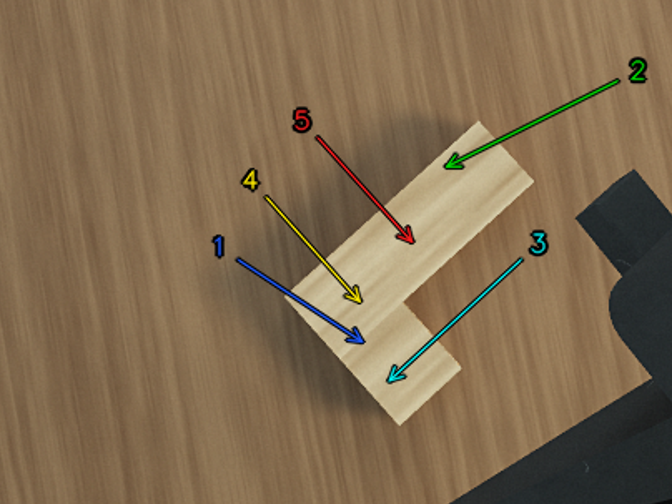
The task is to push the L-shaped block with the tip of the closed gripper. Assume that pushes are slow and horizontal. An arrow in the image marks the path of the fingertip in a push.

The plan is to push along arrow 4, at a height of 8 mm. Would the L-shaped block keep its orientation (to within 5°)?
No.
